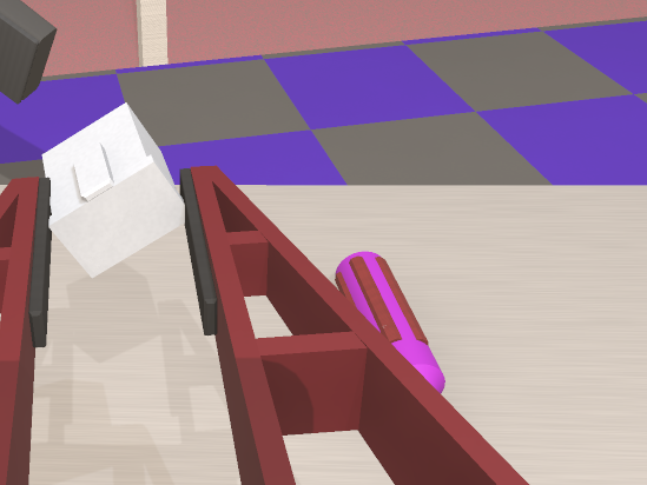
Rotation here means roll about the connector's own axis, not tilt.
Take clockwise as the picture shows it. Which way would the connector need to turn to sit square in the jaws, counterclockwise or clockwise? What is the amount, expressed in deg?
clockwise, 28 deg
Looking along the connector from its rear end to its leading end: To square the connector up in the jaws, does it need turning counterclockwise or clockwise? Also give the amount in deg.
clockwise, 28 deg
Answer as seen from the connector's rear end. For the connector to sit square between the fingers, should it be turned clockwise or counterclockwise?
clockwise
